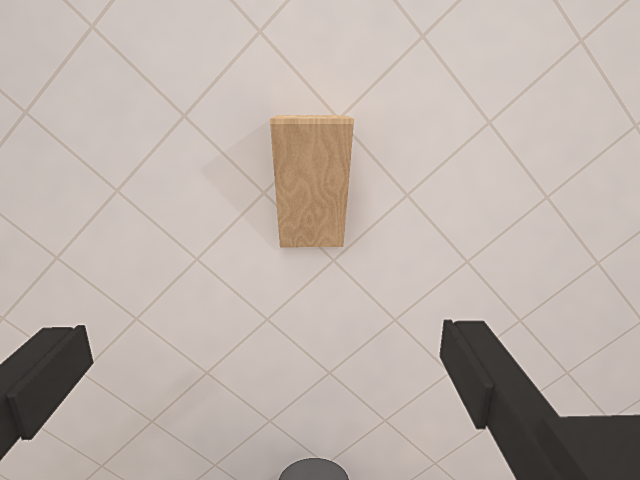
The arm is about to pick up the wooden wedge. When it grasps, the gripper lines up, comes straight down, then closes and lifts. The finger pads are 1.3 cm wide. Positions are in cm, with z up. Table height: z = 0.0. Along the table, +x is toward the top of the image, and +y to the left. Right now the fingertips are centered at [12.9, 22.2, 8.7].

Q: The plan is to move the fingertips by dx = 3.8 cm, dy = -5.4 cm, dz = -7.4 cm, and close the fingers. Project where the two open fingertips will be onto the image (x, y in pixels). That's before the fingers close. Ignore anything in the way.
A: [290, 166] and [519, 164]

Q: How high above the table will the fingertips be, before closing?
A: 1.3 cm

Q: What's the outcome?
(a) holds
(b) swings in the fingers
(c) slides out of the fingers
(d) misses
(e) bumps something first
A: e
